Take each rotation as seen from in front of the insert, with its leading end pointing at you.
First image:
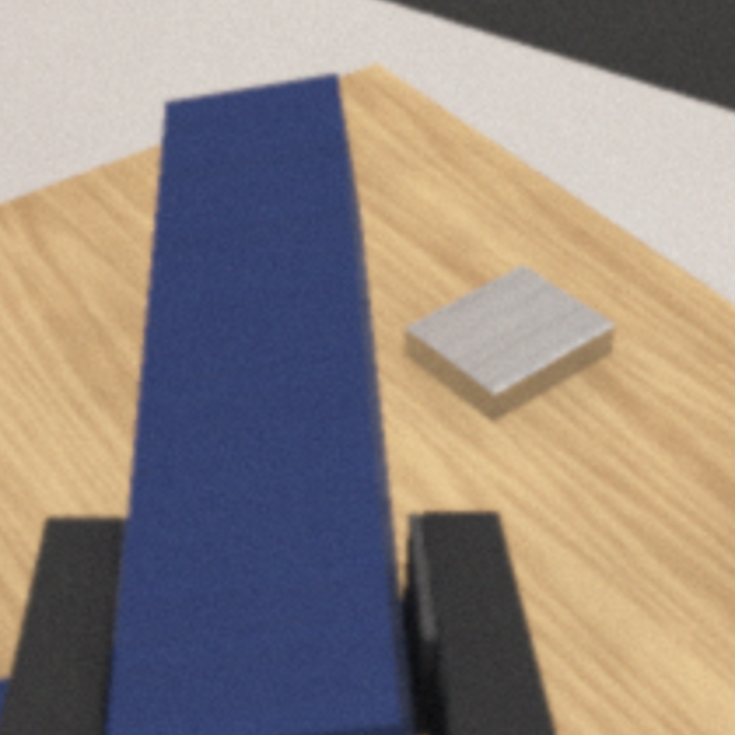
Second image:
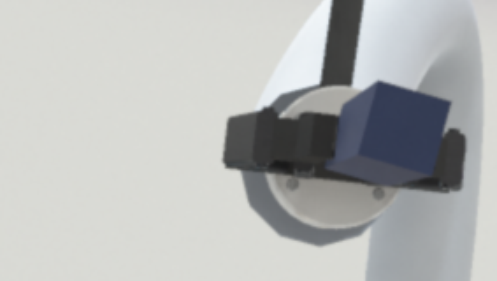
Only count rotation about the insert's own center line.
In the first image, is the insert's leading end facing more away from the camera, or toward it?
away

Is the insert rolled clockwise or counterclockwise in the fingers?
clockwise

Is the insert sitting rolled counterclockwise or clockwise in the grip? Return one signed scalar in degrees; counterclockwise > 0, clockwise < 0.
-9.5
